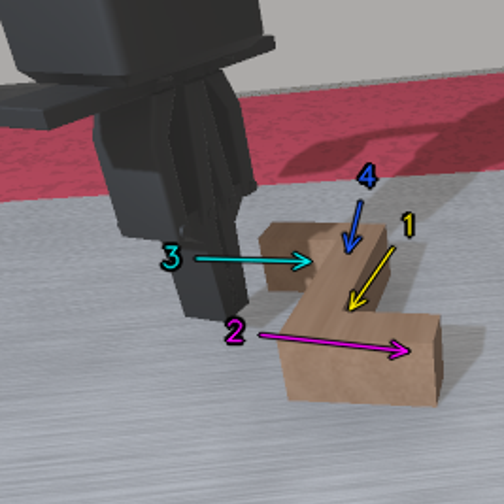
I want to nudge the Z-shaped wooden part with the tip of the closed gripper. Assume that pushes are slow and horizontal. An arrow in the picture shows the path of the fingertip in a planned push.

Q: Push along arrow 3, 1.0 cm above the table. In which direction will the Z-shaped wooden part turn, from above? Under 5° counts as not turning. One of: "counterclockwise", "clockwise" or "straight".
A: clockwise
